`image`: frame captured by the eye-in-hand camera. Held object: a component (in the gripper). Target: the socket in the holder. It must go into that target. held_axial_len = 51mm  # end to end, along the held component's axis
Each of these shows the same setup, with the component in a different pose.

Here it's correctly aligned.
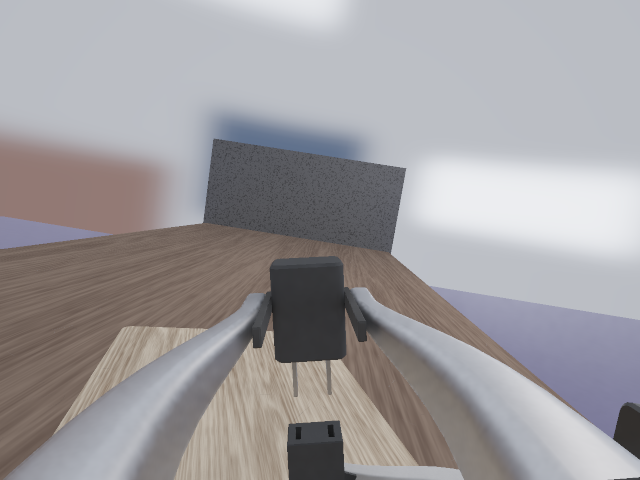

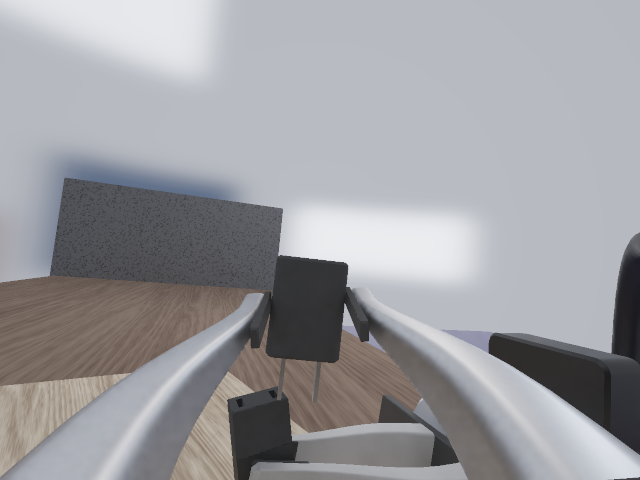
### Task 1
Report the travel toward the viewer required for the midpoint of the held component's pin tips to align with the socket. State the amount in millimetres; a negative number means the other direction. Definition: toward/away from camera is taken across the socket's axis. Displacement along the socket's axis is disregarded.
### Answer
-9.9
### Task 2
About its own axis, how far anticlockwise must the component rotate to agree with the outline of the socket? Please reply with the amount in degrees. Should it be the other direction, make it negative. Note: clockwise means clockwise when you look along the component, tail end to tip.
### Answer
+19
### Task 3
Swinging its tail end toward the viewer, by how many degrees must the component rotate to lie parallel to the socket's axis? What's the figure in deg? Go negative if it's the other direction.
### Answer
+3
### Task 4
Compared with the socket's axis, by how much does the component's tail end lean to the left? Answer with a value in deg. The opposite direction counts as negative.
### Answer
-12
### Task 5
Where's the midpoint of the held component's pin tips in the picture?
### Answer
x=296, y=399
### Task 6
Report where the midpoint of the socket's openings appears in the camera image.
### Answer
x=257, y=398
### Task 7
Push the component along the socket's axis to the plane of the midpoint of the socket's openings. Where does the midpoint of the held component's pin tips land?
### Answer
x=297, y=403
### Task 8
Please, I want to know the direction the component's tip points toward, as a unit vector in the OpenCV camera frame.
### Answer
[-0.11, 0.99, -0.08]

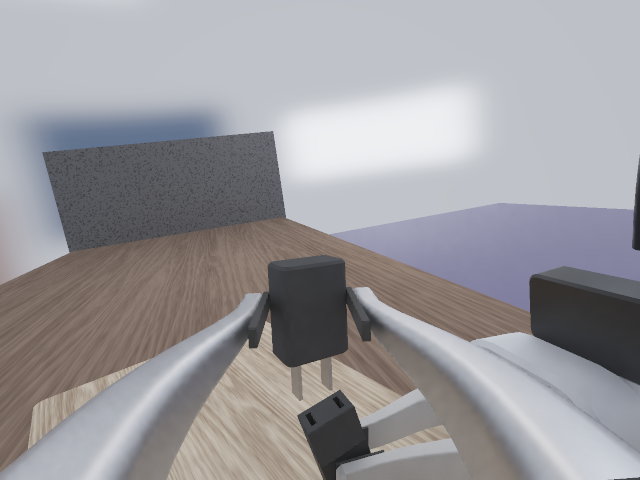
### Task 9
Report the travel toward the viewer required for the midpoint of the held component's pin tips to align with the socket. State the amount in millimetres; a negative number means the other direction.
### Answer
-3.6
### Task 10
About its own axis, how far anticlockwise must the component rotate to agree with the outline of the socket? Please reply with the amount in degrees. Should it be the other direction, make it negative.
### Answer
-6
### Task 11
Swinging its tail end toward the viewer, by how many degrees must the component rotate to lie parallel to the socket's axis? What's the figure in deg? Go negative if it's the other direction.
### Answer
+5
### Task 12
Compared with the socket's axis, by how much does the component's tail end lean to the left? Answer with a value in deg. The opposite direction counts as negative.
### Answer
-17
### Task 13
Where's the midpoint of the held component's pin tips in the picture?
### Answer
x=312, y=391
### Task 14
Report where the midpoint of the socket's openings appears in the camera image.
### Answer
x=324, y=410
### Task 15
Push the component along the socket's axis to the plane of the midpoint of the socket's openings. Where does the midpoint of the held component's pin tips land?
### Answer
x=322, y=418
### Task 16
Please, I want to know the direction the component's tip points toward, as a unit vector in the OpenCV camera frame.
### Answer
[0.04, 0.99, 0.11]

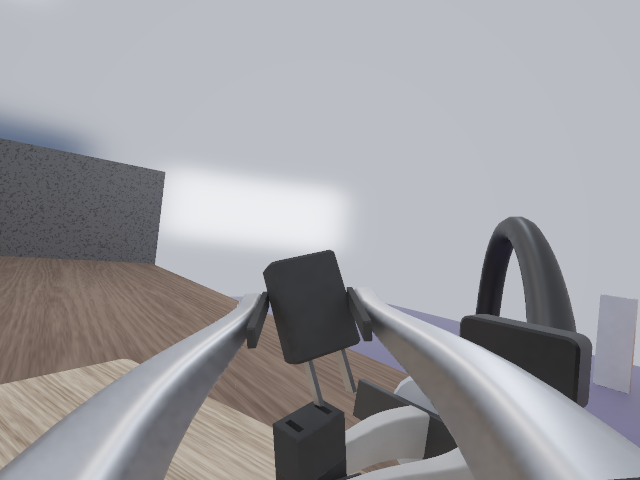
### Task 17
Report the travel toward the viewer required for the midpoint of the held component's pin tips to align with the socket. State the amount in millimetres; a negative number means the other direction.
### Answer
+4.6
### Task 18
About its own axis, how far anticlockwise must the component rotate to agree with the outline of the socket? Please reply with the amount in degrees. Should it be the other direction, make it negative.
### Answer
+20
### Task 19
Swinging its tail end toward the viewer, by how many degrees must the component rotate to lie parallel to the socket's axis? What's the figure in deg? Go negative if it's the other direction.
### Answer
+19
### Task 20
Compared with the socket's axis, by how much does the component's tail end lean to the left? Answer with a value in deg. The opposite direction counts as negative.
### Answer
+13
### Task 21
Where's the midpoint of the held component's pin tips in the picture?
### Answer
x=335, y=398
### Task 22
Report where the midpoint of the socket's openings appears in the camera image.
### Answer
x=309, y=416
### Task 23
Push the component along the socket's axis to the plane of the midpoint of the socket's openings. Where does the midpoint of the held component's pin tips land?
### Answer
x=336, y=407
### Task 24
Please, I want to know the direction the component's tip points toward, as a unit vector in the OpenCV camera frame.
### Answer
[0.28, 0.94, -0.20]

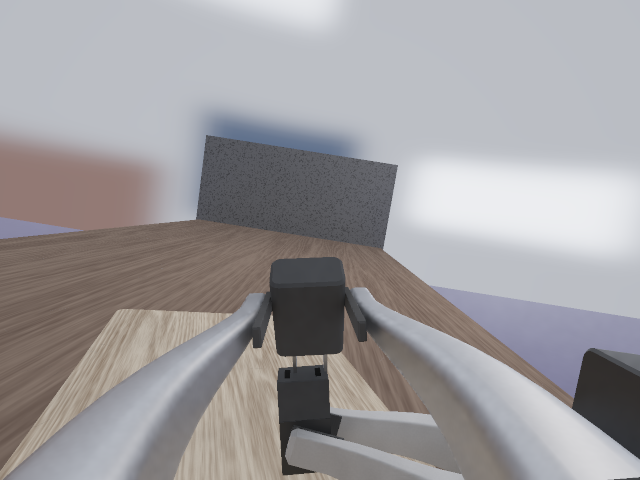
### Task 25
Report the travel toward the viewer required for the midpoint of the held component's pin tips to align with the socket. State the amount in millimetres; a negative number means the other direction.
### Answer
+2.3
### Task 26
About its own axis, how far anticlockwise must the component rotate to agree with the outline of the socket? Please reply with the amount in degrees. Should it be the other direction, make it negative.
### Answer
+1
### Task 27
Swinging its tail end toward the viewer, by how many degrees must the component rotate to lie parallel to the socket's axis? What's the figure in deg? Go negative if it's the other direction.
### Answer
-25
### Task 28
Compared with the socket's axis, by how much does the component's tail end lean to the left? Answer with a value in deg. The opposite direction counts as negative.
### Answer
0
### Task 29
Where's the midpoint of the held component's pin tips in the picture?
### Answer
x=310, y=366
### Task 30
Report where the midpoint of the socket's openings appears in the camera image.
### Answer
x=302, y=372
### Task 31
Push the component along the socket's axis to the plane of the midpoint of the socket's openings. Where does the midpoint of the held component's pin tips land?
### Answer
x=310, y=369
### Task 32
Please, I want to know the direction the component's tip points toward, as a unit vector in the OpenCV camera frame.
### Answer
[0.01, 0.86, 0.52]

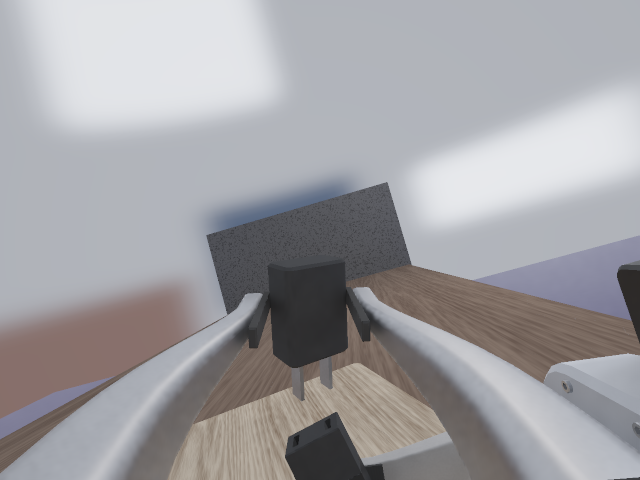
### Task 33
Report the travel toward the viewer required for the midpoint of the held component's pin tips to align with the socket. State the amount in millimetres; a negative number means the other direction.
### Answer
+6.0
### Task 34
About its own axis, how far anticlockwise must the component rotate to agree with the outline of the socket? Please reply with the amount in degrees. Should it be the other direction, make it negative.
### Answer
-32
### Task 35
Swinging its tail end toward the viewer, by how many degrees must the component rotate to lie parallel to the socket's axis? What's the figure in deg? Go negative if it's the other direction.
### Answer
-15
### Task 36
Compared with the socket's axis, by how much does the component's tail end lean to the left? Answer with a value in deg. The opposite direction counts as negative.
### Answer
-22
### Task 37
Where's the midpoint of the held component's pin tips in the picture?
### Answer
x=312, y=391
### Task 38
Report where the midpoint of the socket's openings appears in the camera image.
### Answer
x=311, y=432
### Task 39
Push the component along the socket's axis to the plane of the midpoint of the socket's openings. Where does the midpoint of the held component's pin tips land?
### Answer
x=325, y=415
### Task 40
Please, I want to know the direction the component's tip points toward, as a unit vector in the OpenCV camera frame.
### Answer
[0.04, 0.99, 0.11]

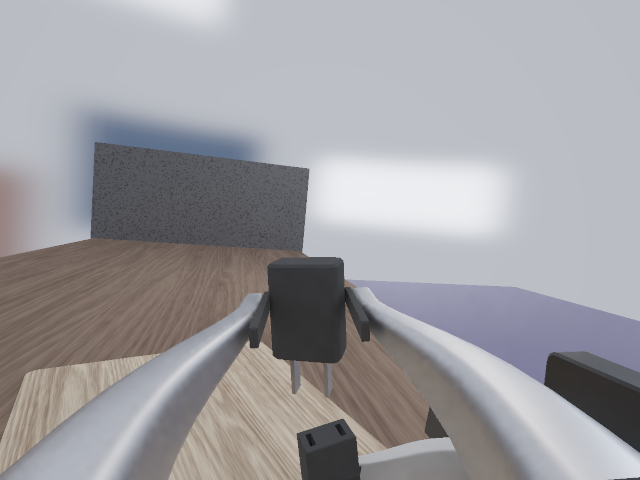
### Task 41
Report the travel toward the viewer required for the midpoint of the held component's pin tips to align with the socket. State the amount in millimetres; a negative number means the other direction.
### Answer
-3.0
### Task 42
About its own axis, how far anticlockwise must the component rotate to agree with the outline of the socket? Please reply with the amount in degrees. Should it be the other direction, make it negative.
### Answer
+34
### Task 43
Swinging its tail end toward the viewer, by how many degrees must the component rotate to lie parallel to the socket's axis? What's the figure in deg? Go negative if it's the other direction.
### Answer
+1
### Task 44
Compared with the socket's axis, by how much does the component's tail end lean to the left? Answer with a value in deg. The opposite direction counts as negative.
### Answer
-3
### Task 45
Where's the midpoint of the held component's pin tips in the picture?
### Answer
x=312, y=391
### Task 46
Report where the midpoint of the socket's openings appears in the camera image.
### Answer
x=325, y=434
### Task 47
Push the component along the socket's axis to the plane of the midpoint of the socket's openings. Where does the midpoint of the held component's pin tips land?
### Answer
x=317, y=440
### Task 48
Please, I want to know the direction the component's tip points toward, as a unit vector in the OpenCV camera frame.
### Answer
[0.04, 0.99, 0.11]
